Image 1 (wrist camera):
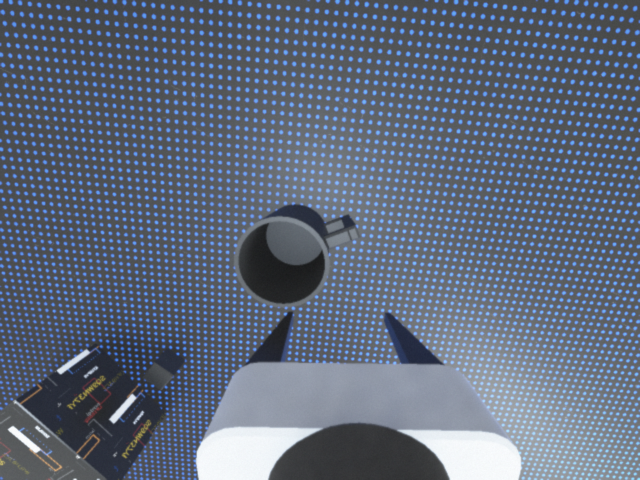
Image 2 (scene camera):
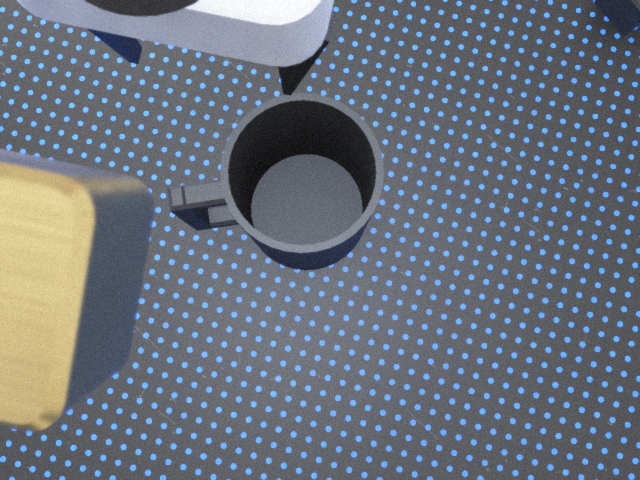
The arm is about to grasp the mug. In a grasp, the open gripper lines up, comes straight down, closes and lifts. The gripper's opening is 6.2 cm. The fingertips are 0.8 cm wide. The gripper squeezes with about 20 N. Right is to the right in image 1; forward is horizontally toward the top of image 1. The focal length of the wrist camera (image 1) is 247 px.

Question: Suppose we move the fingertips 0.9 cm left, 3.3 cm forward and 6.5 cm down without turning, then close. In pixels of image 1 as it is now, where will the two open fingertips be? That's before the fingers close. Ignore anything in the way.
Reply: (291, 245) and (359, 245)

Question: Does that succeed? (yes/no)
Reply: yes
